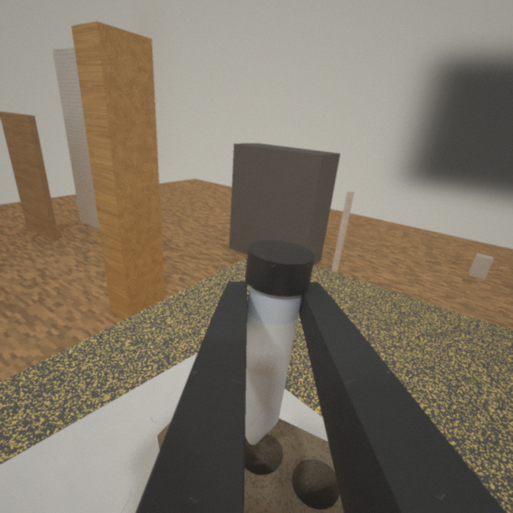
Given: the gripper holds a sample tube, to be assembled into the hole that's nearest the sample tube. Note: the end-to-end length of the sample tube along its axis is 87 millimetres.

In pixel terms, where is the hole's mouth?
[261, 450]
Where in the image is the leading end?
[252, 439]
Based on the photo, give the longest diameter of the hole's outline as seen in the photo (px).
44 px
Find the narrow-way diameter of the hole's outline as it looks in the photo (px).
42 px
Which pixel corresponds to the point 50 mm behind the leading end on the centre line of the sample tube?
[267, 343]
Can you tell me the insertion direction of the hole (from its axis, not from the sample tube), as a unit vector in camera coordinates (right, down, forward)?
[-0.01, 0.93, 0.37]
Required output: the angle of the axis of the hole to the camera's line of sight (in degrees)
36 degrees
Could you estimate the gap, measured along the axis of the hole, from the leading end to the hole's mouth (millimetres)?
7.9 mm
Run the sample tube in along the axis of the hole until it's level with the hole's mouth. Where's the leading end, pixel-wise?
[252, 452]
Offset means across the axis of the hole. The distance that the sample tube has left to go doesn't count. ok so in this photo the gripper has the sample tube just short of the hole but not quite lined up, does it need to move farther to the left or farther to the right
farther to the right
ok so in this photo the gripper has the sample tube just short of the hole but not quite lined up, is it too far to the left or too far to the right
too far to the left
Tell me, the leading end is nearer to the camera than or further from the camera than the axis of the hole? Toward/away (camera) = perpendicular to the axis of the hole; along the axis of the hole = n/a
Nearer
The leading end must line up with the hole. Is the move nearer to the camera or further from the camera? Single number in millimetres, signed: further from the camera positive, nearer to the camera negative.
0.9
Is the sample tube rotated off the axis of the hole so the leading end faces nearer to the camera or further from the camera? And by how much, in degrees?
Nearer, 1 degree
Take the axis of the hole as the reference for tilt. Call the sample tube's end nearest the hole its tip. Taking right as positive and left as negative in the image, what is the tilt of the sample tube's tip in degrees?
-6°
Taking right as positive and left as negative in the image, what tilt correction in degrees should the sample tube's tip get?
6°
